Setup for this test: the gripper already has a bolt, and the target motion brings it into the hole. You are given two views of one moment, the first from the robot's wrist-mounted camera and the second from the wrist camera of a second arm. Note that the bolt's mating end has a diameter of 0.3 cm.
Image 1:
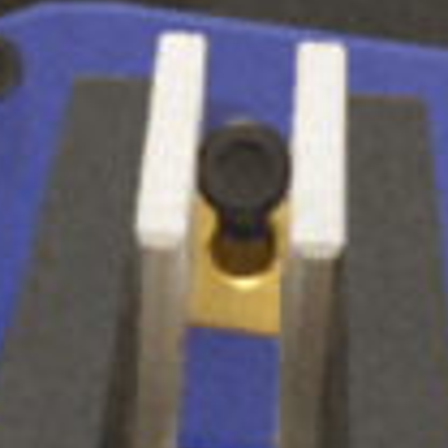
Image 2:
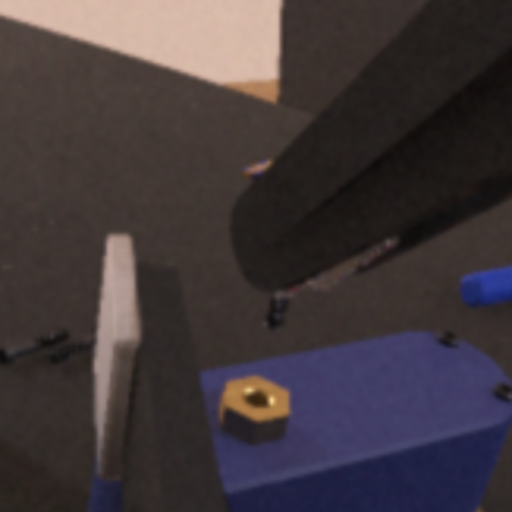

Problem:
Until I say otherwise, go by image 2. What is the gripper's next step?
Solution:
It's lined up and straight, so slide it straight in.
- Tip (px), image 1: (243, 218)
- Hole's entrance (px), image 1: (243, 245)
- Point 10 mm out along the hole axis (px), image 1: (245, 225)
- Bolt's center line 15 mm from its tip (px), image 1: (243, 181)
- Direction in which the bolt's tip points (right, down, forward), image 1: [0.01, 0.13, 0.99]
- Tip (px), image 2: (273, 324)
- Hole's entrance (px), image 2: (257, 398)
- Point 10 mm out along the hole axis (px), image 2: (270, 344)
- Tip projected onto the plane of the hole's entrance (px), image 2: (256, 398)
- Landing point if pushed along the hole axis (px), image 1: (240, 245)
